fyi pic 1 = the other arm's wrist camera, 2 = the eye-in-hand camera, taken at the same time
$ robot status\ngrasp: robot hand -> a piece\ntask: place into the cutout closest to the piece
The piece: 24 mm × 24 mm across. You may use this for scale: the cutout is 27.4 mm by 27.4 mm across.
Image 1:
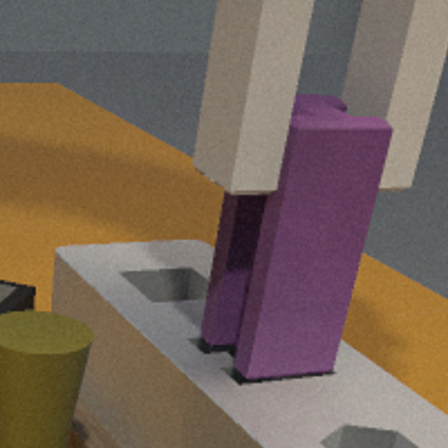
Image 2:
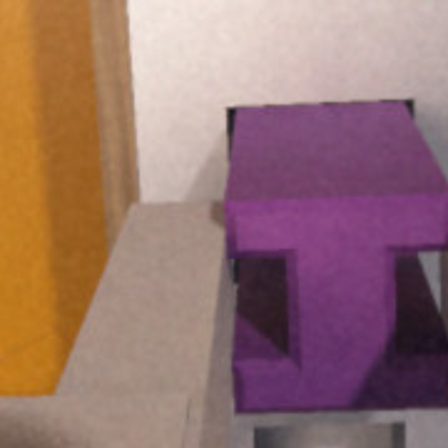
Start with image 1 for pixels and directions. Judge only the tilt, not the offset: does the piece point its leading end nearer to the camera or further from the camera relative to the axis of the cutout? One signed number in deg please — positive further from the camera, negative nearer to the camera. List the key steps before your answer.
If it were straight, the piece would be seen about 67° from end-on
It's seen about 66° from end-on
Its back end leans 67 - 66 = 1° nearer to the camera, so its leading end points further from the camera
Answer: +1

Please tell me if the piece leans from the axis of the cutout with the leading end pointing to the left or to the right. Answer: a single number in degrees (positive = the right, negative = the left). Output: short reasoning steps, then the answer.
Leading end at (264, 356)
50 mm back along its center line: (308, 148)
If it were straight, that would be at (302, 146)
The difference has a component of 5.8 px to the right
At about 4.58 px/mm, that's 5.8 / 4.58 = 1.3 mm
Its back end leans asin(1.3 / 50) = 1° that way, so its leading end points to the left
Answer: -1

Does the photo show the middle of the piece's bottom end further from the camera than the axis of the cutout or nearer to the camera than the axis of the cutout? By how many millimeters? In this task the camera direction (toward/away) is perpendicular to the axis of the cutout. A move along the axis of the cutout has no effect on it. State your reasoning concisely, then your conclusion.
Image 1: leading end at (264, 356), cutout at (260, 355)
Image 2: leading end at (321, 183), cutout at (322, 193)
Let g be the gap along the axis, d the offset away from image 1's camera, and s the offset to the right in image 1
s ≈ 1.0 mm
In image 1 it looks 0.0 mm out along the axis: 0.92 g + 0.39 d = 0.0
In image 2 it looks 0.2 mm across the axis (right is positive): -0.68 d - 0.73 s = 0.2
Solving: g = 0.6 mm, d = -1.4 mm
Answer: Nearer, 1.4 mm
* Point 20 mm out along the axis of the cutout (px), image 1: (274, 277)
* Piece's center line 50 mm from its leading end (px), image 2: (338, 285)
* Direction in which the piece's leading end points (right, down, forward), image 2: [0.05, -0.24, 0.97]
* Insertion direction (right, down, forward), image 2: [0.04, -0.27, 0.96]
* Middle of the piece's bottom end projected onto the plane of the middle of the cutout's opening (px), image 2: (321, 182)
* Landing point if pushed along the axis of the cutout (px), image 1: (264, 358)

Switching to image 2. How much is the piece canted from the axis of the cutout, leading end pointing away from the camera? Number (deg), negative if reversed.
+2

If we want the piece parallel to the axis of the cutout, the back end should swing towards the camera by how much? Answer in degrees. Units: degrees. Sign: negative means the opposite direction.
-2
